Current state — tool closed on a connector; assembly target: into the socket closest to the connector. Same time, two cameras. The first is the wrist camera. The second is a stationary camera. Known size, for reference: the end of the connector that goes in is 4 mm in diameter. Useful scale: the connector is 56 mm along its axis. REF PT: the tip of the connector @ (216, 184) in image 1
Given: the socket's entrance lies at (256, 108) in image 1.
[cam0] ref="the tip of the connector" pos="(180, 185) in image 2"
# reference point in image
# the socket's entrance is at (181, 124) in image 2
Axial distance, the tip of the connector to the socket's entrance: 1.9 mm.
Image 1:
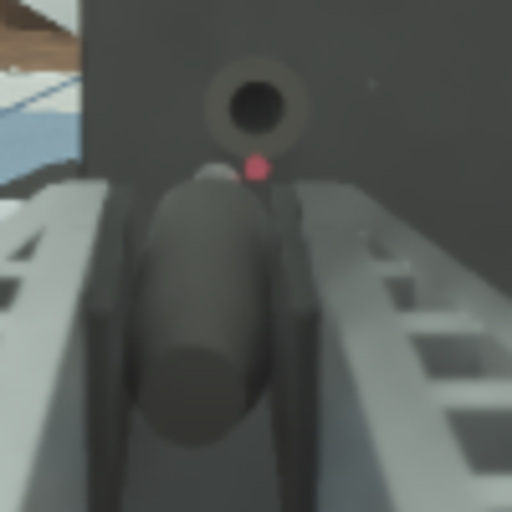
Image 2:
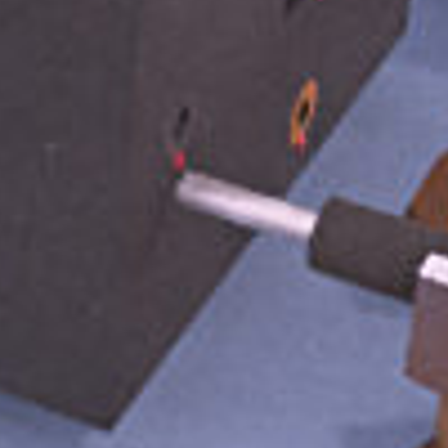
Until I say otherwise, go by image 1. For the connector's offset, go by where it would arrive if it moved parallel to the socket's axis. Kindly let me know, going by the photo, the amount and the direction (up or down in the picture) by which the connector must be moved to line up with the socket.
Up, 6.2 mm
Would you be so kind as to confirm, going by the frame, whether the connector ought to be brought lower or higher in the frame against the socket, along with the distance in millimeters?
Higher, 6.2 mm
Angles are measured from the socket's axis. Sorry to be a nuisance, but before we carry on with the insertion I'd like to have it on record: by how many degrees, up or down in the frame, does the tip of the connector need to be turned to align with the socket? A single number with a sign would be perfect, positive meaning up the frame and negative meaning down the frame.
+2°
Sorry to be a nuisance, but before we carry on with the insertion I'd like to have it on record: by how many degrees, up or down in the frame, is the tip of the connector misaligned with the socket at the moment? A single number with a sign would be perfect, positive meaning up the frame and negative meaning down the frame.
-2°
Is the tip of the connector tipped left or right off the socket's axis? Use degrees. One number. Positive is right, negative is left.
2
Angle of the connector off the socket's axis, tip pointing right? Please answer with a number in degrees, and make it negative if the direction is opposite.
2
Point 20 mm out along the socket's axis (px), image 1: (265, 161)
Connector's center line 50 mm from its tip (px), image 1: (195, 363)
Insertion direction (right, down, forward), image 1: [0.00, -0.23, 0.97]
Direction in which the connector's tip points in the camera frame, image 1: [0.04, -0.20, 0.98]
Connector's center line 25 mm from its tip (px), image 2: (380, 252)
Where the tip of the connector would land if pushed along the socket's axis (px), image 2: (165, 180)
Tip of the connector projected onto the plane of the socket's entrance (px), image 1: (216, 179)
